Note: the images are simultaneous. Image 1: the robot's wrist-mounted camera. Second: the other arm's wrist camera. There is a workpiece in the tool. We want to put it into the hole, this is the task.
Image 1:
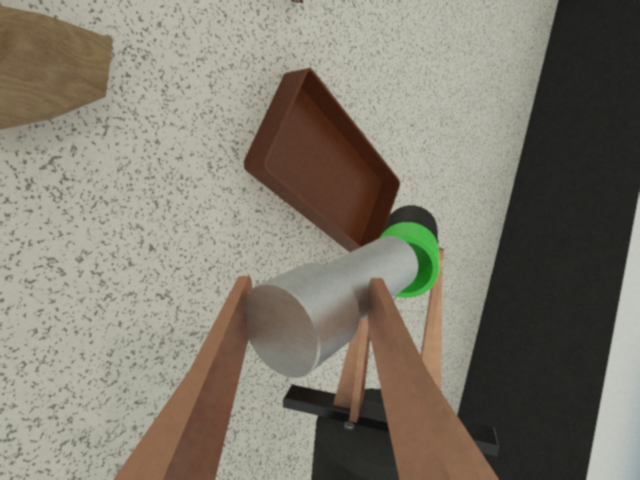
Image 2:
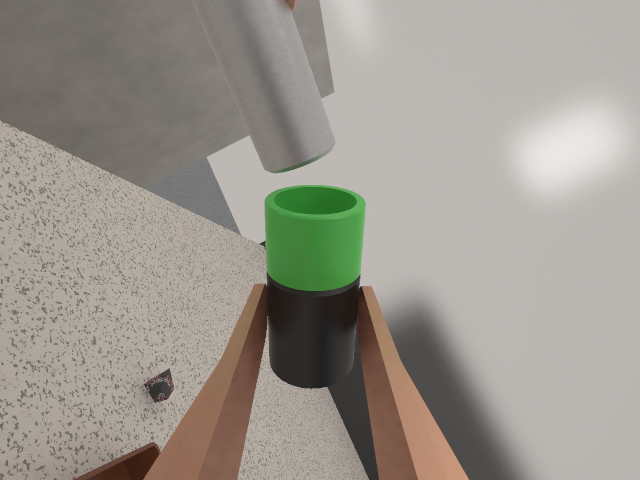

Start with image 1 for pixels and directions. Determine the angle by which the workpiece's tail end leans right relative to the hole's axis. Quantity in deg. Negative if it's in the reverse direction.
-22

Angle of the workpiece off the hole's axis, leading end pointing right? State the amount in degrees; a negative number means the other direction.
22

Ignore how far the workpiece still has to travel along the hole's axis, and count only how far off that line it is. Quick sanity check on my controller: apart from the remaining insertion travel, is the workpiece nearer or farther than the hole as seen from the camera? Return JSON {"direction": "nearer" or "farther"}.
{"direction": "nearer"}

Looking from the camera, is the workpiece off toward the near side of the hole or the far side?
Near side

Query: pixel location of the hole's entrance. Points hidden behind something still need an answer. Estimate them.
(404, 267)

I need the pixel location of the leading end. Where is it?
(393, 261)

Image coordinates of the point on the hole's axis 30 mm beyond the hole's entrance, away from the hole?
(398, 302)

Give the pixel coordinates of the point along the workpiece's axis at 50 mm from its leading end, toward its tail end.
(310, 311)

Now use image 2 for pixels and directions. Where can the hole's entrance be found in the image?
(315, 199)

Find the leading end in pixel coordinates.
(301, 159)

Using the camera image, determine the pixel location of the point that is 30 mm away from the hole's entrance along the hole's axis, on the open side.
(318, 72)

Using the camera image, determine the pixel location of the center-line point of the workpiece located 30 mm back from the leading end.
(254, 37)

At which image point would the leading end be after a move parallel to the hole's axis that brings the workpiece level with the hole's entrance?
(301, 192)

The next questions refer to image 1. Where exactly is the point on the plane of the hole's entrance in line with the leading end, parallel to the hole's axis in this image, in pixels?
(395, 253)
